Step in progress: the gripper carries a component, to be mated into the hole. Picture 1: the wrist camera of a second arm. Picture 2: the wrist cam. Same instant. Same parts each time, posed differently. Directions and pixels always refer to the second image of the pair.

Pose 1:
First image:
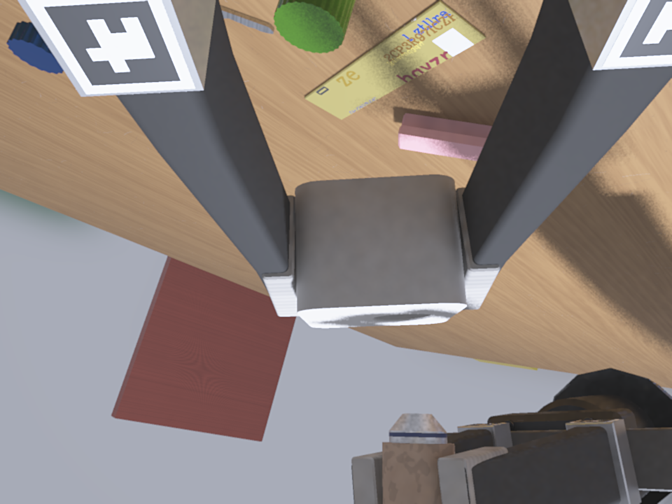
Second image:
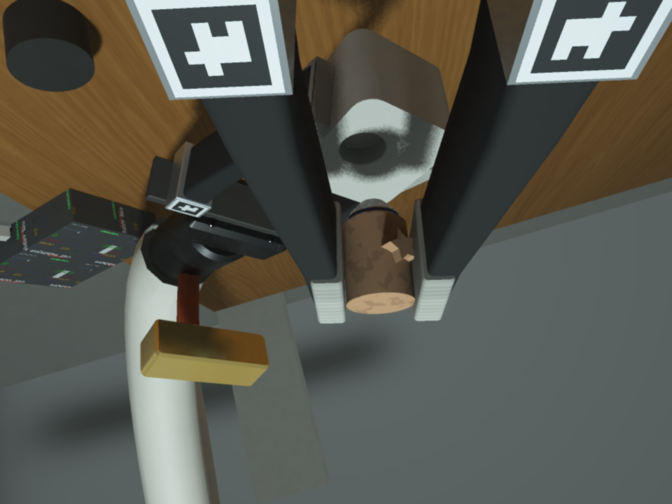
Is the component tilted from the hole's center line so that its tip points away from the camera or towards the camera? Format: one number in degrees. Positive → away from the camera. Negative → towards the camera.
-5.9

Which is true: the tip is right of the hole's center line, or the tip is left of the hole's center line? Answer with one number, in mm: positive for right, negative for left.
0.9

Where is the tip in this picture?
[371, 205]

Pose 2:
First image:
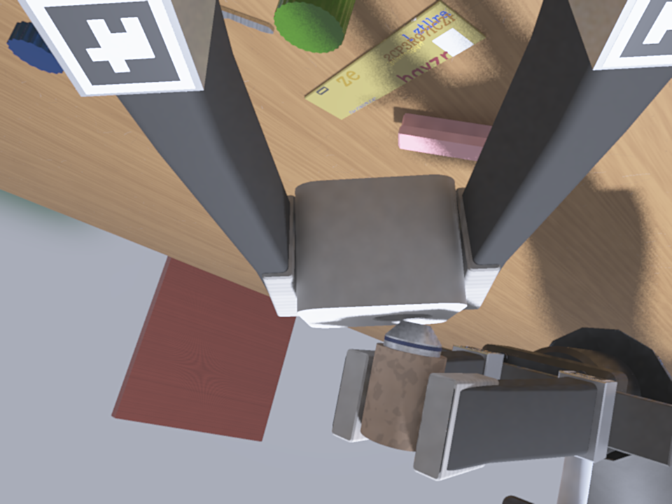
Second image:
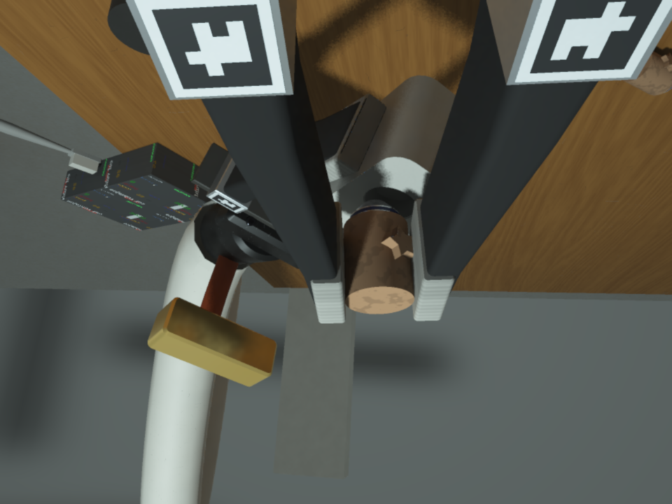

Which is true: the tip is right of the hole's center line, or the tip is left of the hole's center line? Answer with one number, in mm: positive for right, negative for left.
-4.5

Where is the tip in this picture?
[374, 206]

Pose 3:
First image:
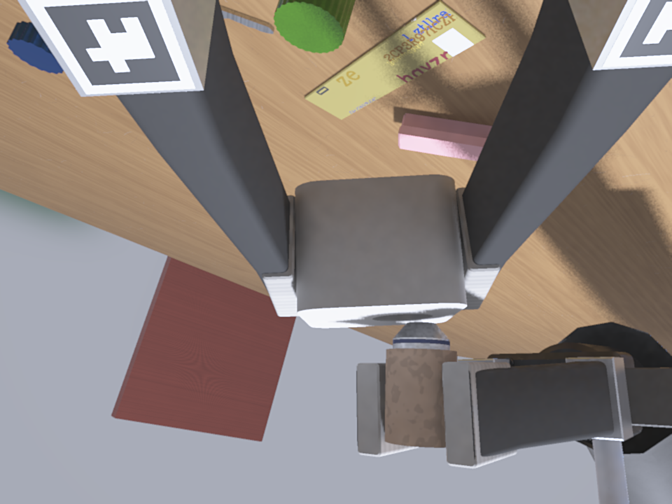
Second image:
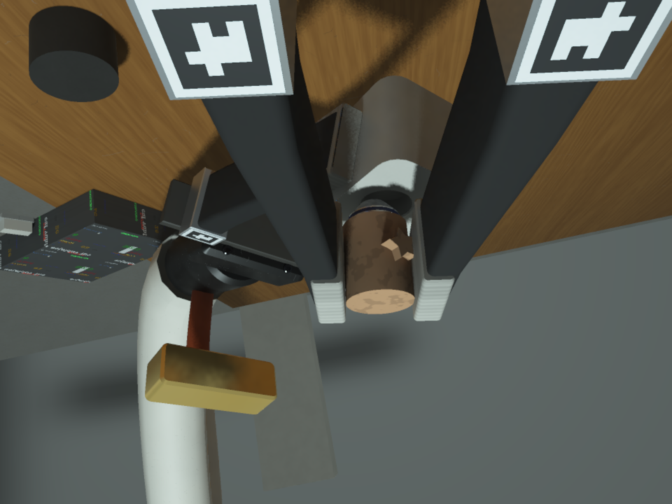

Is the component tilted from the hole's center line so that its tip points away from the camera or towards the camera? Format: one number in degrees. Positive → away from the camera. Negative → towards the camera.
-2.7

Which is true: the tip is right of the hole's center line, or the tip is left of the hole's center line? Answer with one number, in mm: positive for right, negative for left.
-4.3

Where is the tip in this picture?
[372, 205]

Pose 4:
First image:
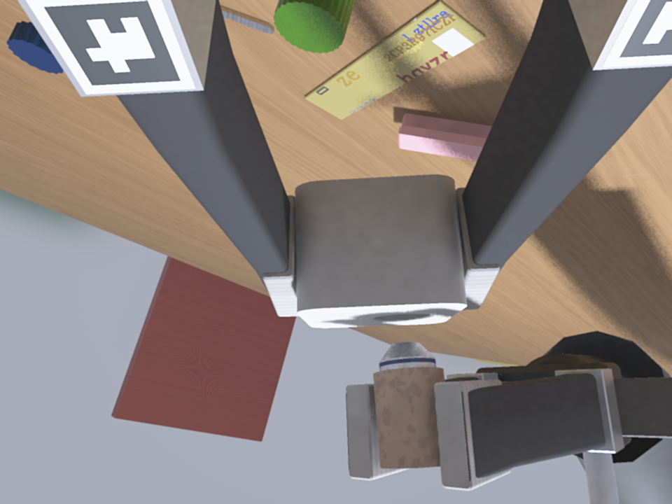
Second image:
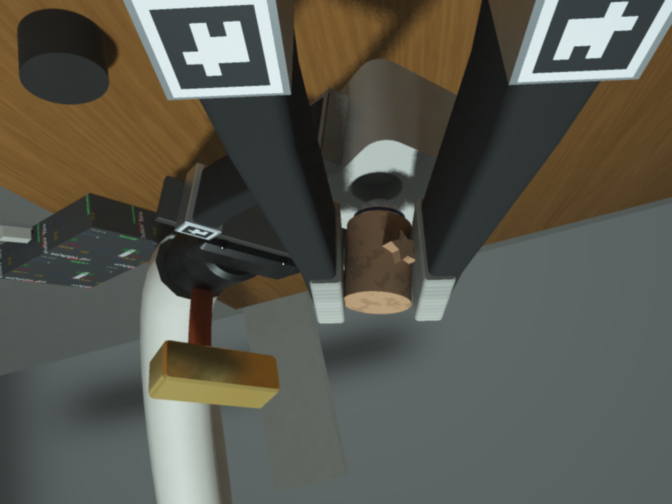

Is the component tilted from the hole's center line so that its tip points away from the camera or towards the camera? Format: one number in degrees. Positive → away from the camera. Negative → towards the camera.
-3.7

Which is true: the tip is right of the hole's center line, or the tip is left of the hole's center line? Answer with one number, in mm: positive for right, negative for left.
0.7

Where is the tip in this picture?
[379, 205]

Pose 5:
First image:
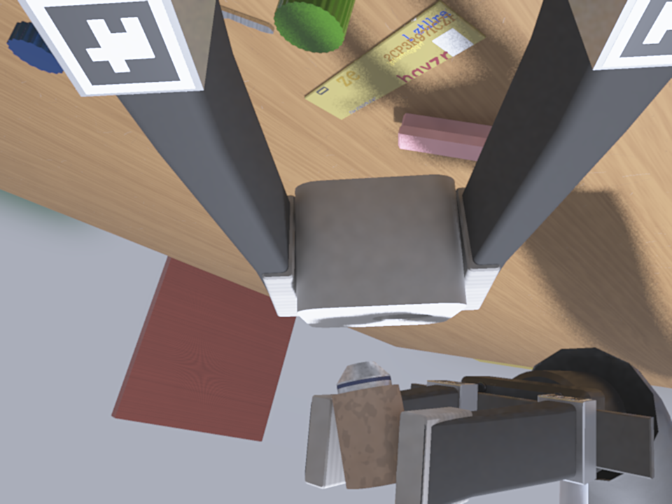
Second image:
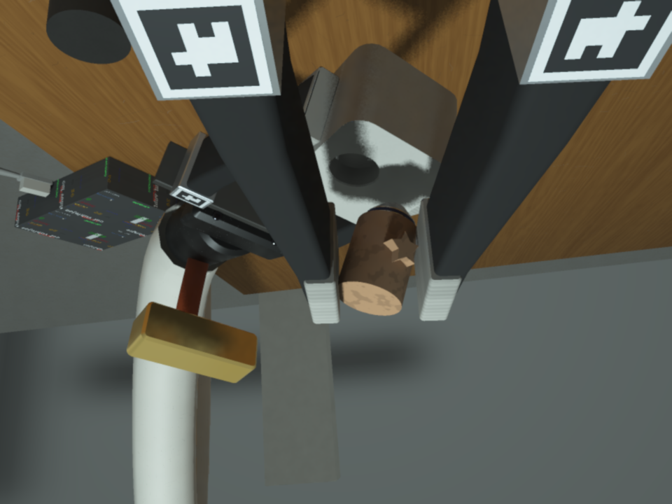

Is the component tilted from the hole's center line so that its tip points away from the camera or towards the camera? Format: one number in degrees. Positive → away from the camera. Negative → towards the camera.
0.5

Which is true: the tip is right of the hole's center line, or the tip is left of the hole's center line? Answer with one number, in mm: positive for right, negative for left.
14.0

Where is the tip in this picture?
[393, 209]

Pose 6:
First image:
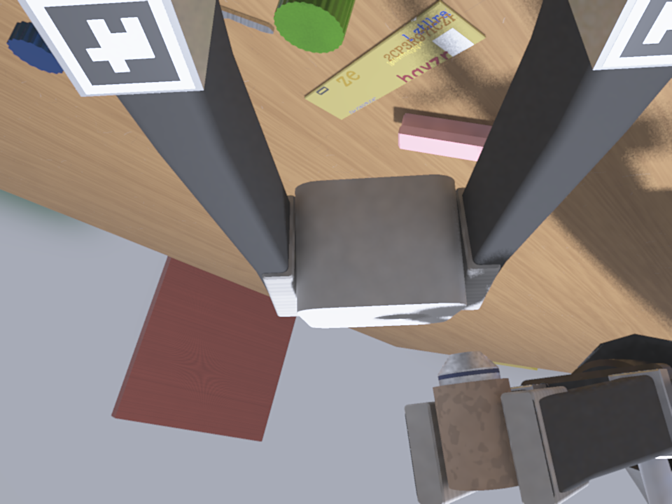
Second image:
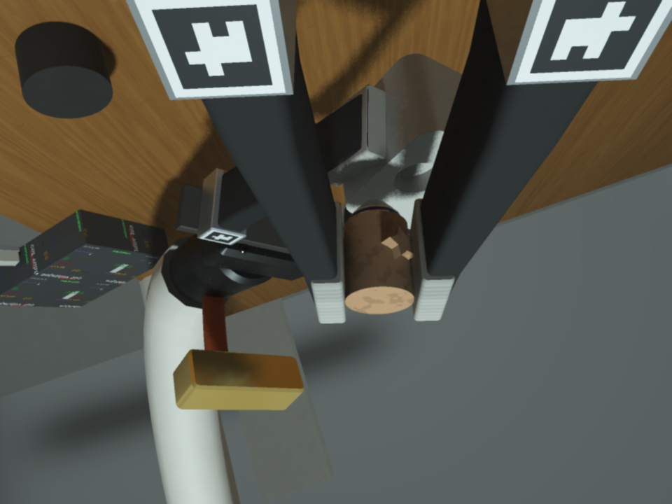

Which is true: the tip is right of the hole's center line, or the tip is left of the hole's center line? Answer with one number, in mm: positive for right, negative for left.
-15.6

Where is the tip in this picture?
[374, 206]
